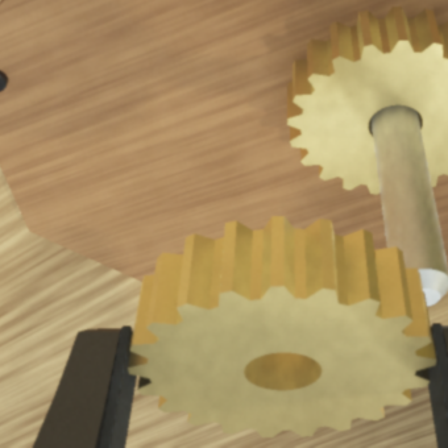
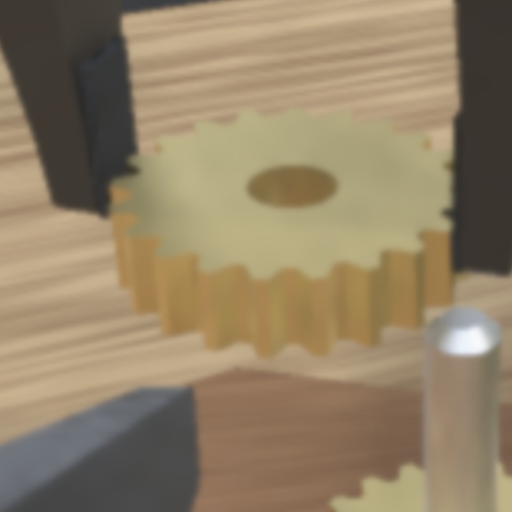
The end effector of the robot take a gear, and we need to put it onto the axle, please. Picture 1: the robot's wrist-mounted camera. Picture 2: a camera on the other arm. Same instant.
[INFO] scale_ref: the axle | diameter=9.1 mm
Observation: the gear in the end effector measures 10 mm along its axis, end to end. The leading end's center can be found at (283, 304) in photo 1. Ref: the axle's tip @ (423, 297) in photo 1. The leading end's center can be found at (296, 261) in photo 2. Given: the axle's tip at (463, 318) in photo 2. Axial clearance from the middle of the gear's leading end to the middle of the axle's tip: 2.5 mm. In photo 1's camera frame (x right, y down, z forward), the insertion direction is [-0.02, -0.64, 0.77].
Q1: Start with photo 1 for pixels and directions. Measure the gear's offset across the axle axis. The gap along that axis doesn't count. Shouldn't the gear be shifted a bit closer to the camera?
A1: No

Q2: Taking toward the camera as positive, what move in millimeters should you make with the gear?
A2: -5 mm
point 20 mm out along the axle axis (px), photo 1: (445, 434)
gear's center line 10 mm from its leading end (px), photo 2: (292, 187)
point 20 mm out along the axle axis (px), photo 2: (465, 166)
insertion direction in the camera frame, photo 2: [-0.04, 0.84, 0.55]
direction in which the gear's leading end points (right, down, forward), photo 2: [-0.04, 0.84, 0.55]
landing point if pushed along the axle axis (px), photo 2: (297, 279)
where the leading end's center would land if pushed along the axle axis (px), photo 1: (283, 288)

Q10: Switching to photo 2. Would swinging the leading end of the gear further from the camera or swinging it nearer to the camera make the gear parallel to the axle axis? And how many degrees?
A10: 0 degrees

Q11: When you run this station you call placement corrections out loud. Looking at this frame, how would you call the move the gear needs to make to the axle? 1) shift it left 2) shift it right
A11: 2

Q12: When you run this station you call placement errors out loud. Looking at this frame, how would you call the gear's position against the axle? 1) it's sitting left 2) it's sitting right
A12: 1
